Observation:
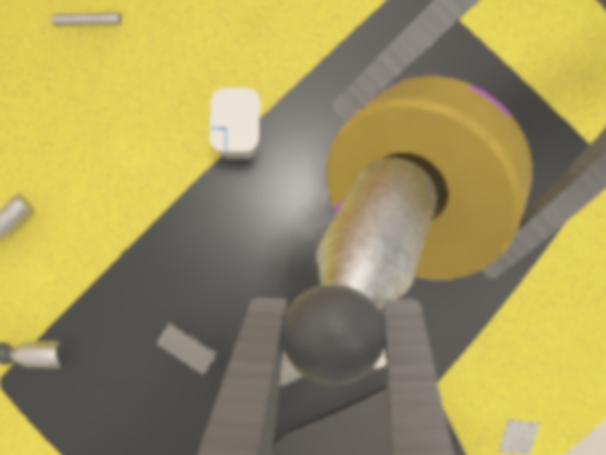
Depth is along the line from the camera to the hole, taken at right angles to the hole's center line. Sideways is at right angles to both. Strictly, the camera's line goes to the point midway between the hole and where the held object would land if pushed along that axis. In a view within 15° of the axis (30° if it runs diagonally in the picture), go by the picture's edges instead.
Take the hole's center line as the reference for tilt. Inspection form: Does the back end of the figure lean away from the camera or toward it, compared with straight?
The back end leans 4.1° toward the camera.

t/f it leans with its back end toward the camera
true

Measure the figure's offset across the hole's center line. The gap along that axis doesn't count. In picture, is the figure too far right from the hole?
No

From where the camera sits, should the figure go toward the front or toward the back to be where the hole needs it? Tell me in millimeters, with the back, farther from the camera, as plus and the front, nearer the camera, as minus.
-1.3 mm

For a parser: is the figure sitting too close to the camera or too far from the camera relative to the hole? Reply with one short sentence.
It is too far from the camera.

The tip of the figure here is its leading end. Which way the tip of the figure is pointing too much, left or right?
It points too much to the left.

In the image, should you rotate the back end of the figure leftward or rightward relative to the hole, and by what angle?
Leftward, 7.5°
